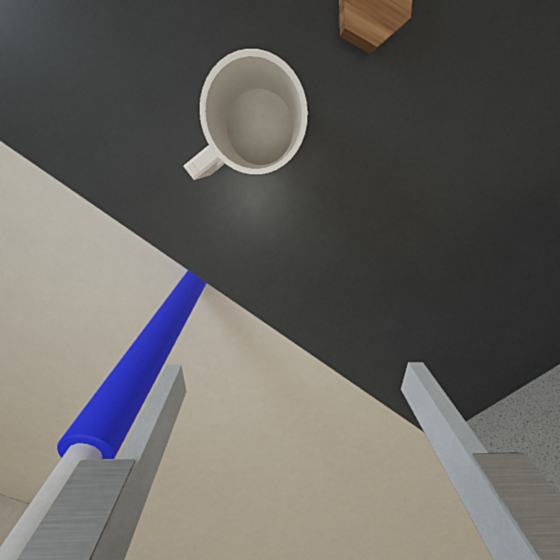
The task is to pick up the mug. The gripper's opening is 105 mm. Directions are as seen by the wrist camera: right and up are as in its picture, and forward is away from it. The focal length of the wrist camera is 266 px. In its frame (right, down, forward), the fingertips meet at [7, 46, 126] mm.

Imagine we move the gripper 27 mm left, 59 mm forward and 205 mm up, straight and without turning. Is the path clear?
Yes

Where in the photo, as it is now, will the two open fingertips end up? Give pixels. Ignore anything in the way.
[175, 51] and [326, 54]
